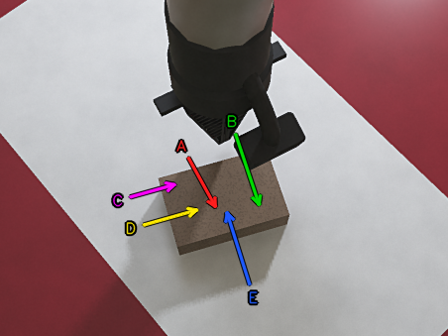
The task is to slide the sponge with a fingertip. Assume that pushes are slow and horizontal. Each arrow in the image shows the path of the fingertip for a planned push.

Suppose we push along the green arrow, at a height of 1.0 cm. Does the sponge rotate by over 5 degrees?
Yes

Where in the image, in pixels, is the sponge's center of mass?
[223, 201]
